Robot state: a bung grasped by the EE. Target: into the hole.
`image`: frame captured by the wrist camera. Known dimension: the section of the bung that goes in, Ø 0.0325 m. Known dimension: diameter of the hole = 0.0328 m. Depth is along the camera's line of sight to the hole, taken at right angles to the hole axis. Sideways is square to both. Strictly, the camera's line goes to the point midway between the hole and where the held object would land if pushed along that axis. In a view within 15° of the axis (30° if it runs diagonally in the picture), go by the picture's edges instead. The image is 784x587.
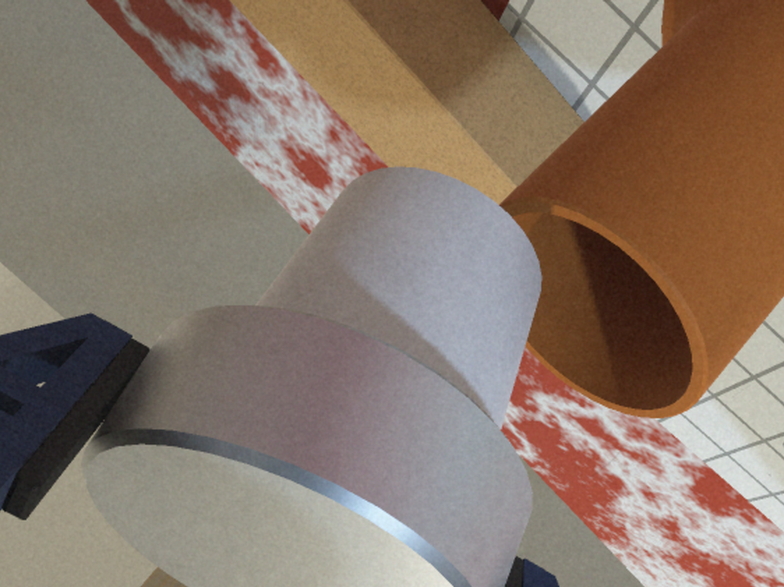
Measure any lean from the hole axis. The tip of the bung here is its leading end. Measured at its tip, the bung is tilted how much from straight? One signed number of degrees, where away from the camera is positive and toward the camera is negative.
+12.7°
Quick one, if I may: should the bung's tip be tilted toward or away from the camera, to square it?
Toward
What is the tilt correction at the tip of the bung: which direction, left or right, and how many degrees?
Right, 16.0°
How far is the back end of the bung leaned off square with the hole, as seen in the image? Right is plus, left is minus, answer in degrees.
16.0°
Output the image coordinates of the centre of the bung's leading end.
(436, 258)
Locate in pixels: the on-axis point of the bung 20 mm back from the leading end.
(377, 376)
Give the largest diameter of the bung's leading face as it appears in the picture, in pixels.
224 px
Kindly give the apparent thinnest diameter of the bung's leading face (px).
145 px
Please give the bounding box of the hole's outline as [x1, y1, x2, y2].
[489, 213, 692, 409]
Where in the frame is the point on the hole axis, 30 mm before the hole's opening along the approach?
(441, 475)
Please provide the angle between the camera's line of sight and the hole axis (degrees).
58.5°
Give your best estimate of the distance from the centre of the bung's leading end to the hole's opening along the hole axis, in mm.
8 mm
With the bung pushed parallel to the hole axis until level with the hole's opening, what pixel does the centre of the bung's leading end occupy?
(477, 218)
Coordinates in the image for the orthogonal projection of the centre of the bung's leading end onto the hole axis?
(547, 359)
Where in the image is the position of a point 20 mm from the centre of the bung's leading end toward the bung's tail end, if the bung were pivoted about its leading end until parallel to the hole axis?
(330, 360)
